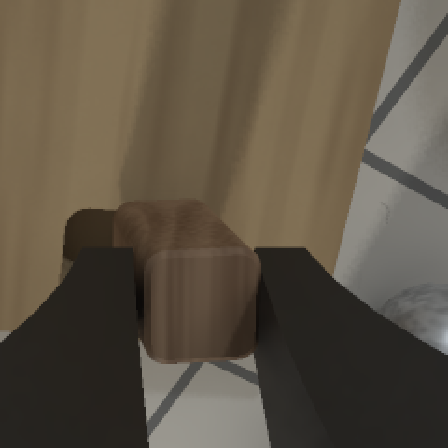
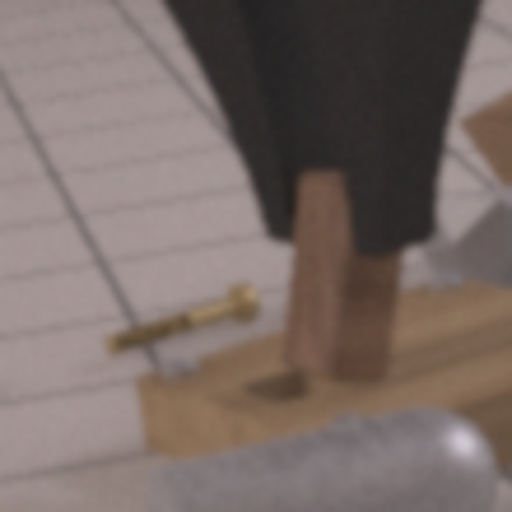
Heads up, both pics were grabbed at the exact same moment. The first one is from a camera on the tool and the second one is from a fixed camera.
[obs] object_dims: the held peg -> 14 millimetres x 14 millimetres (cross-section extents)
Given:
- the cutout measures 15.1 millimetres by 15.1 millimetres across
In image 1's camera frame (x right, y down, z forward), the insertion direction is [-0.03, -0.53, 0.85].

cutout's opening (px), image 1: (114, 257)
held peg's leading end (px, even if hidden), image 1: (160, 247)
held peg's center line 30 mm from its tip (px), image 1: (203, 307)
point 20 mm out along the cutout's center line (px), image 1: (120, 332)
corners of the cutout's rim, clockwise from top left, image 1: (67, 207), (172, 215), (158, 305), (58, 297)
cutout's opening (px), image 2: (295, 382)
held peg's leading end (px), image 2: (333, 370)
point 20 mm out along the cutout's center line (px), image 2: (278, 261)
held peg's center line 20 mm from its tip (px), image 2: (349, 245)
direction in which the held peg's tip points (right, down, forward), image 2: [-0.14, 0.92, 0.36]
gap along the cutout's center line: 2.2 mm
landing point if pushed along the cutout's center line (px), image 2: (335, 384)
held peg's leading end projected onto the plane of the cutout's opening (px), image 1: (159, 239)
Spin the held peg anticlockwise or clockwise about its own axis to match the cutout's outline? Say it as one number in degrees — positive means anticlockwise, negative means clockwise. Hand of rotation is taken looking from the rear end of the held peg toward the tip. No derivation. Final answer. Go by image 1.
-6
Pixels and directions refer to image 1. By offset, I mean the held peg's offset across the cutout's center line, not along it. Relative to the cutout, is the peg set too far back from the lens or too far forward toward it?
Too far forward toward the lens, 2.1 mm.
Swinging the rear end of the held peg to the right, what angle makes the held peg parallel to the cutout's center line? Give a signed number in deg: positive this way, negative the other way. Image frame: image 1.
-7
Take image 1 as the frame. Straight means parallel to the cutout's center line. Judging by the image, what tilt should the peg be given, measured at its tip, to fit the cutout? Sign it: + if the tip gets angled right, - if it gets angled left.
7°
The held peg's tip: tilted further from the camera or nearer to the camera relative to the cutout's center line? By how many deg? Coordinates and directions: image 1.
further, 14°
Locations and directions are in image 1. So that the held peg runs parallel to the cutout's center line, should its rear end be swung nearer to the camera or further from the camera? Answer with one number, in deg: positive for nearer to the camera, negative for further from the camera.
-14
